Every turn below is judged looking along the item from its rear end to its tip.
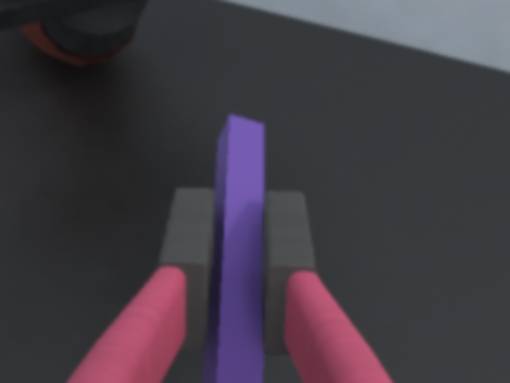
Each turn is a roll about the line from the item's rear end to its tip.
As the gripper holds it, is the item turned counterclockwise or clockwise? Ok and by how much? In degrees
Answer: 19° clockwise
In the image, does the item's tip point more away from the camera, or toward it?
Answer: Away
